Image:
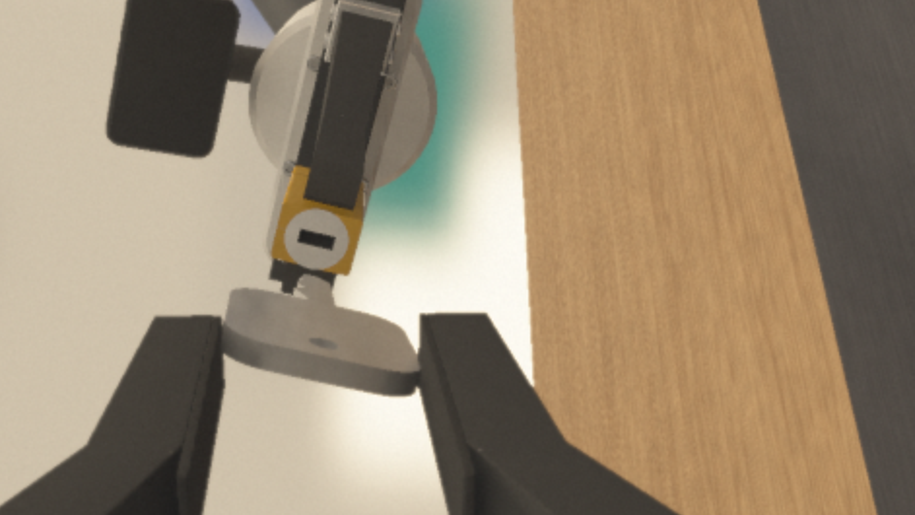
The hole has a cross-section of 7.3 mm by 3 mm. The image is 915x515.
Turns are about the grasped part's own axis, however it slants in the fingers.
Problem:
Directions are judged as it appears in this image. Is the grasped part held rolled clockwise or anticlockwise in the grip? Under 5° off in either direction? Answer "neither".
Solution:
Clockwise
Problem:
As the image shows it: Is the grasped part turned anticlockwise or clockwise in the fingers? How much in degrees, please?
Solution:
14° clockwise
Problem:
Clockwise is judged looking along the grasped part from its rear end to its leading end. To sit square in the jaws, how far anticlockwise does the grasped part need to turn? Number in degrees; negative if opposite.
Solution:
14
